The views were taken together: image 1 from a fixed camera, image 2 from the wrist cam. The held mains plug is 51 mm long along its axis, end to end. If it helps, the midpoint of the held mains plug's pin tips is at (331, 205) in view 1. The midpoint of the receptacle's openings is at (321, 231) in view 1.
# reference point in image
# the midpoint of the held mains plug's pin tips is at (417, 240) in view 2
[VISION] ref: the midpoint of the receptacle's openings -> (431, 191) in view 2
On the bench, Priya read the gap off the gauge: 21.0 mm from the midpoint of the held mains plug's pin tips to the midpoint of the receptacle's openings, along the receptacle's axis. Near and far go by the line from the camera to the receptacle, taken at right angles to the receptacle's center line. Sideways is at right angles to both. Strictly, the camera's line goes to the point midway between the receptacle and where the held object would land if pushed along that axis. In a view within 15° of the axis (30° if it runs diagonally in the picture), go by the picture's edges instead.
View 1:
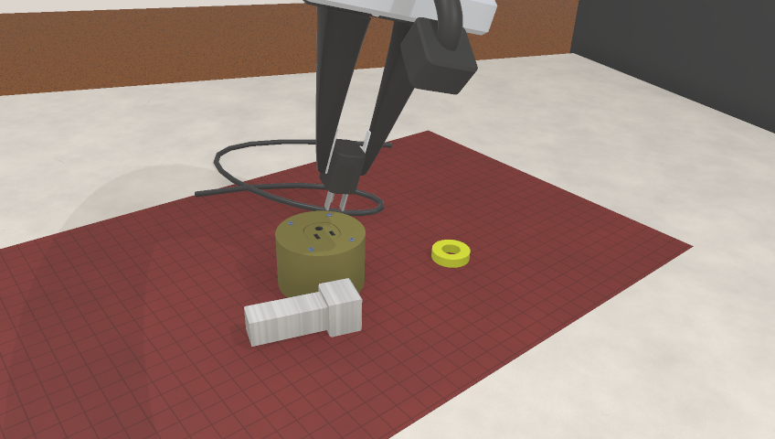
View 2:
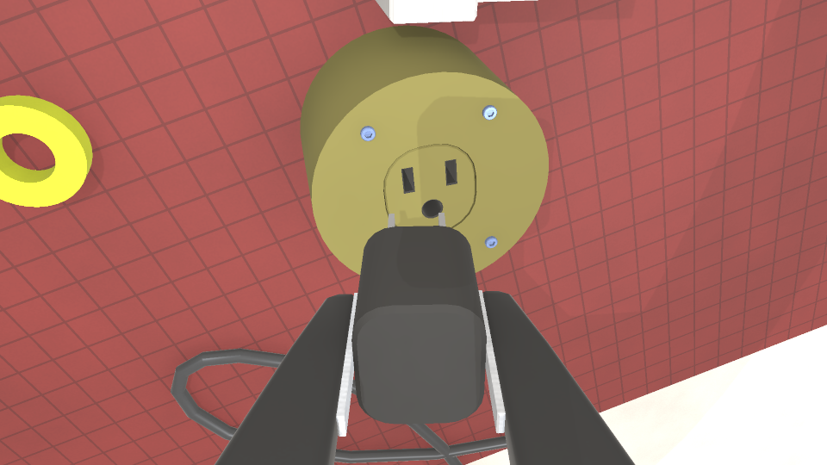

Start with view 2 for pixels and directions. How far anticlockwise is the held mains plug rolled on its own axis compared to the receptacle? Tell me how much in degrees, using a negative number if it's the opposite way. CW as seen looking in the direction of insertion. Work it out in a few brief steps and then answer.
Across its leading end, its midline runs from (390, 241) to (444, 240)
Matched to the receptacle, that would run from (390, 243) to (444, 238)
So it's rolled about 4° clockwise
=> -4
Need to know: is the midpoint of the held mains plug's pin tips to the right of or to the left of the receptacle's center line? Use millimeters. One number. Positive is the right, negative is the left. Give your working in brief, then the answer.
Leading end at (417, 240), receptacle at (431, 191)
Gap along the axis ≈ 21.0 mm
Pushed straight in, it lands at (400, 201)
Its miss has a component of 31.4 px to the left
Scale that way ≈ 3.44 px/mm
Offset = 31.4 / 3.44 = 9.1 mm
=> -9.1
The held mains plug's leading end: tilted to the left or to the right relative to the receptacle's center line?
right
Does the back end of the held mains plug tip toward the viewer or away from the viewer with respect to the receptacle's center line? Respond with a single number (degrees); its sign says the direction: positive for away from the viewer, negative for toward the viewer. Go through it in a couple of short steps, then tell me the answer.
Leading end at (417, 240)
50 mm back along its center line: (419, 367)
If it were straight, that would be at (474, 381)
The difference has a component of 29.6 px toward the viewer
At about 3.5 px/mm, that's 29.6 / 3.5 = 8.5 mm
Its back end leans asin(8.5 / 50) = 10° that way, so its leading end points away from the viewer
=> -10
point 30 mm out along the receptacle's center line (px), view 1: (321, 198)
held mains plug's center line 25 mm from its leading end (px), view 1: (339, 177)
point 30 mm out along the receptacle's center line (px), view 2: (460, 249)
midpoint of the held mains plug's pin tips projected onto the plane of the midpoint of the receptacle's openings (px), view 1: (331, 228)
